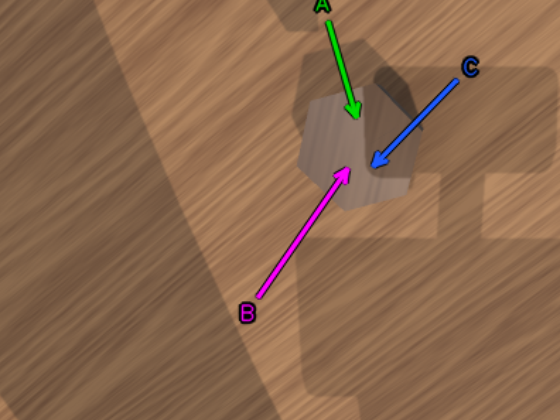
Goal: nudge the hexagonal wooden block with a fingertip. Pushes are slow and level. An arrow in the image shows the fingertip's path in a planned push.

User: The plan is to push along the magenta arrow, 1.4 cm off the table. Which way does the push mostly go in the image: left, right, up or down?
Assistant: up

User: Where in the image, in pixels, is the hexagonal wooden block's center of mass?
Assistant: (363, 146)

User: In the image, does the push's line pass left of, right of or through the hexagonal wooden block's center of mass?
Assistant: Through it

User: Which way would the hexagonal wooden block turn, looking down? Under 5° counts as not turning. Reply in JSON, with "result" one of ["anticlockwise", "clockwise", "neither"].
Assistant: {"result": "neither"}
